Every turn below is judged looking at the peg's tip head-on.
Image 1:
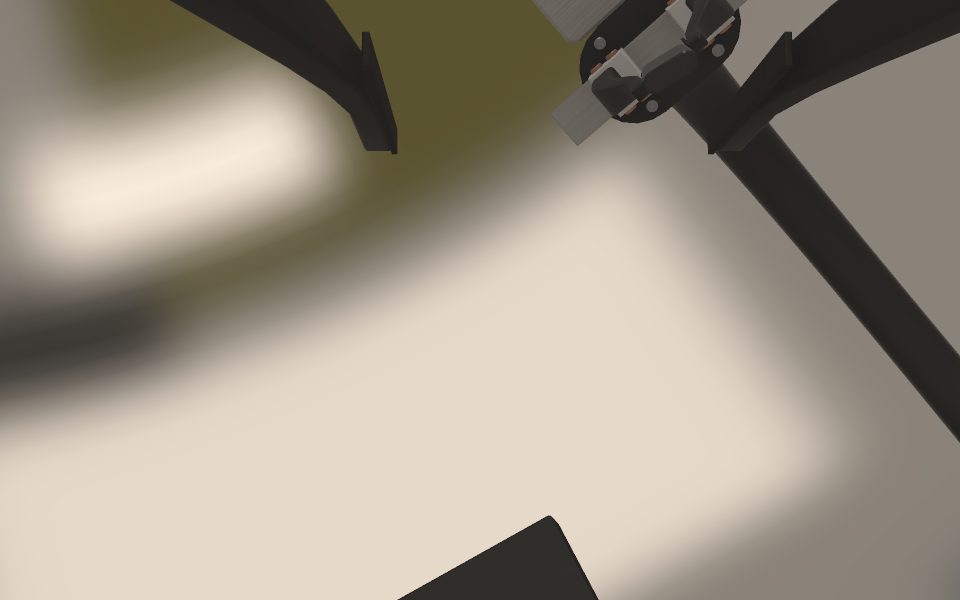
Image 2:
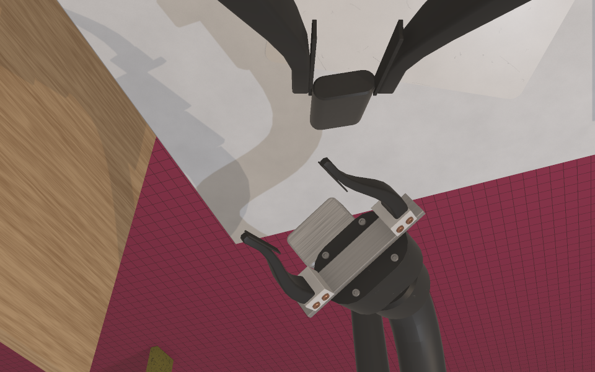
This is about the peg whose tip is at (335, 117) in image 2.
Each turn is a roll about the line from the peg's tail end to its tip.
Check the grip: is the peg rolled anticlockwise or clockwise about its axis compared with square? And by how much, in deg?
Clockwise, 9.2 degrees
